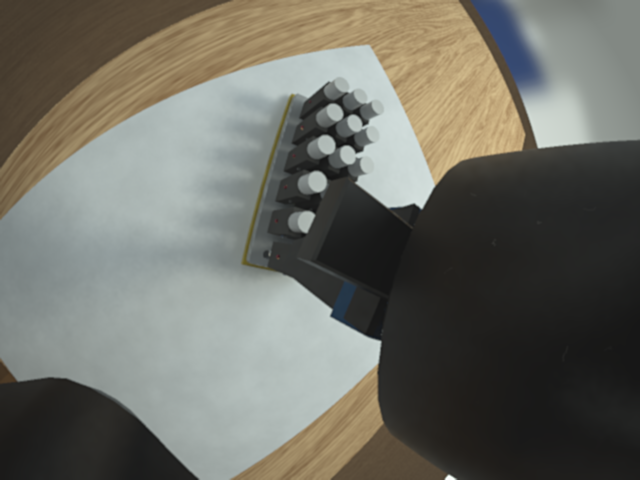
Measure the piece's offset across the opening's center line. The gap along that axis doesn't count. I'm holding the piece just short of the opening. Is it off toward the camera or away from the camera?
It's off toward the camera.
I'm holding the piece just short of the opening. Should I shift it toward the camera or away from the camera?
I should shift it away from the camera.
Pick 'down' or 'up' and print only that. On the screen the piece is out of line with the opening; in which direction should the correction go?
down
